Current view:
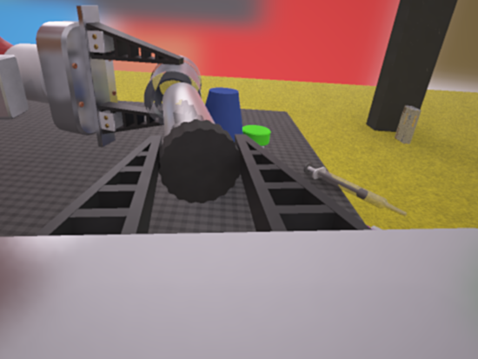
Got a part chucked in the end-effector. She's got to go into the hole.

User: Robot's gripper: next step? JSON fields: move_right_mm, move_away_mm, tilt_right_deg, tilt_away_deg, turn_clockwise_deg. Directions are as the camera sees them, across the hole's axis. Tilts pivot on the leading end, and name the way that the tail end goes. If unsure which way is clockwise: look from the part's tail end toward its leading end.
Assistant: {"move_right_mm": -6.1, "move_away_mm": 3.1, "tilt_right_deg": -5, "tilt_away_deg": 3, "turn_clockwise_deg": 0}
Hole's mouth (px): (172, 100)
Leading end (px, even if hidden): (181, 100)
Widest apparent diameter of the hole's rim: 39 px
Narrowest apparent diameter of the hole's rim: 37 px
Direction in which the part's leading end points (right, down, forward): [-0.12, -0.40, 0.91]
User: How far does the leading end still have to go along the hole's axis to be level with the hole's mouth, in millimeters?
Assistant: Unclear from this far: about 0 to 17 mm. A closer look would settle it.
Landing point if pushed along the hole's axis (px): (181, 97)
